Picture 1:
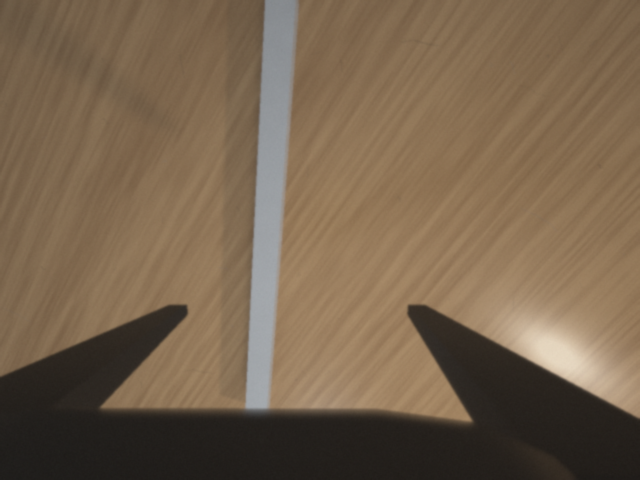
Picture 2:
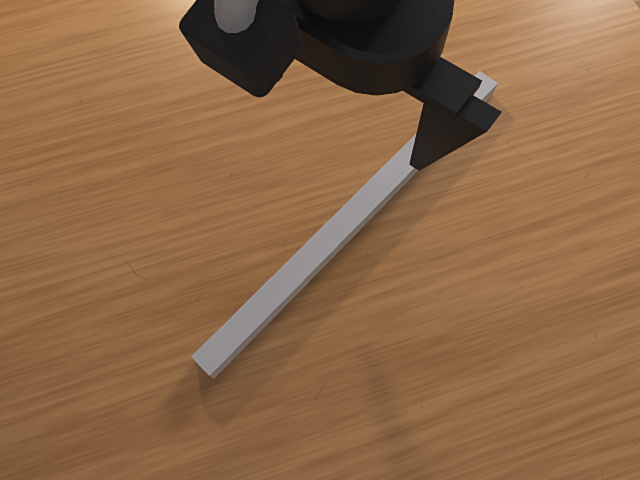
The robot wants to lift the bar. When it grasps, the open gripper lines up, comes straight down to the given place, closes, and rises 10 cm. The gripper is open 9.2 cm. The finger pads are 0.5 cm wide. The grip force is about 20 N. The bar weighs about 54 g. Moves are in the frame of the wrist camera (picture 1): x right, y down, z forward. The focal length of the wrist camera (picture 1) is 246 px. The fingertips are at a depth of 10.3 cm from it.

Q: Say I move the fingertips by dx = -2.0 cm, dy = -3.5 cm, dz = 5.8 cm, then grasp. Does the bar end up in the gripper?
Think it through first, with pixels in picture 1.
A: Open fingertips: [203, 230] and [344, 230]
Their height above the table: 0.9 cm
Way in: clear.
The fingers overlap it by 0.4 cm from their tips.
Width at the pads: 1.6 cm
Once gripped, the pads press on it about 5° from head-on.
Weight: about 54 g
Center of mass: [268, 239], 0.7 cm horizontally from the middle of where it's gripped
The pads can hold that.
Answer: Yes.
